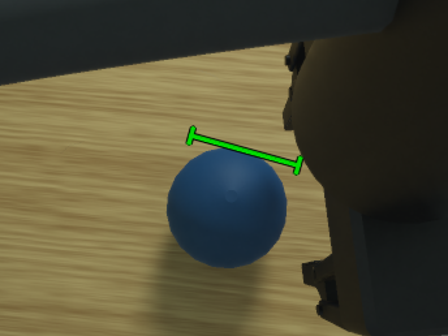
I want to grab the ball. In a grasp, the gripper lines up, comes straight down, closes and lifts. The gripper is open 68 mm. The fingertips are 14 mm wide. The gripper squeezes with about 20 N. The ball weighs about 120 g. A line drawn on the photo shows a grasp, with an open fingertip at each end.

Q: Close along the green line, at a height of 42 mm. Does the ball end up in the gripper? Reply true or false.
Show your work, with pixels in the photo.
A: Open fingertips: [191, 135] and [298, 165]
Way in: clear.
The fingers overlap it by 16 mm from their tips.
They meet a corner or a slope.
That's too steep for friction to hold.
Answer: false
